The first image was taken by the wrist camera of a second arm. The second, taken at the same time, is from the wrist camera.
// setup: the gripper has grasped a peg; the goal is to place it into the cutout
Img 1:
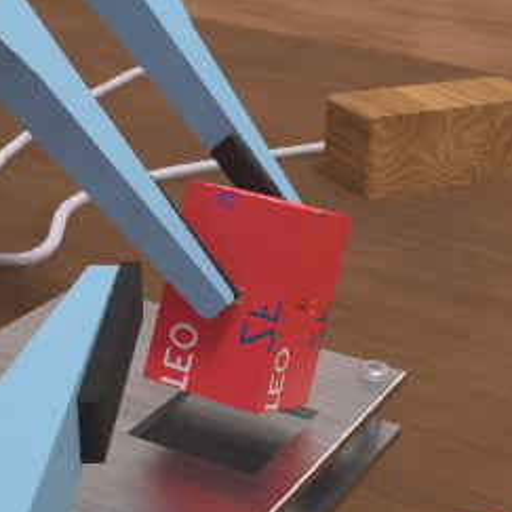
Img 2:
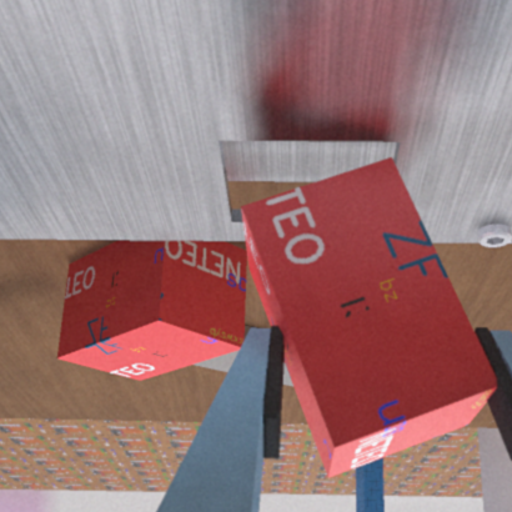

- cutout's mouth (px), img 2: (308, 185)
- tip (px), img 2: (315, 216)
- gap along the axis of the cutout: 6.3 mm
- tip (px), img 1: (226, 391)
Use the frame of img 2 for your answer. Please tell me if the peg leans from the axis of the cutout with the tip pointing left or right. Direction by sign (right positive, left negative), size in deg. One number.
-20.9
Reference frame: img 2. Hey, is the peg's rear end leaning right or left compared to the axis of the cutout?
right
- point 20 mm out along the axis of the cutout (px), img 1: (229, 332)
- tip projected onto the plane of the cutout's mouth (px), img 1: (225, 418)
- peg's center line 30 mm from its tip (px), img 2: (383, 378)
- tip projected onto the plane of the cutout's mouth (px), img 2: (315, 184)
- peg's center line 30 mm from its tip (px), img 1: (261, 245)
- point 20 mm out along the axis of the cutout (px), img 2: (307, 293)
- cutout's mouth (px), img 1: (225, 422)
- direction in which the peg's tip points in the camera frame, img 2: [-0.35, -0.86, 0.36]
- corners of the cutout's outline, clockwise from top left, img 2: (218, 140), (400, 142), (384, 223), (231, 222)
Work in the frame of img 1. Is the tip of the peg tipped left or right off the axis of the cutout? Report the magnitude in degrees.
left, 10.8 degrees
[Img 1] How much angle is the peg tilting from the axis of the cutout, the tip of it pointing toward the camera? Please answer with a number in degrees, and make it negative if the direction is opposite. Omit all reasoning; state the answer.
18.1
